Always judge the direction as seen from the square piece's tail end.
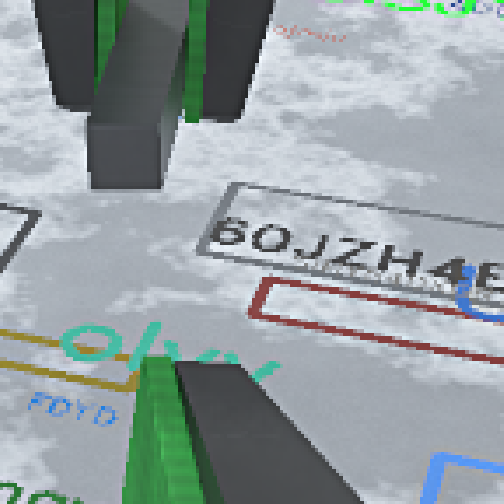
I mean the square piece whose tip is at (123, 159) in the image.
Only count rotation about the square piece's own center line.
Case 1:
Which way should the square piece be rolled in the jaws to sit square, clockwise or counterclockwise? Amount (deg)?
5 degrees counterclockwise

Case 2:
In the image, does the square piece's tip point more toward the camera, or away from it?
Toward
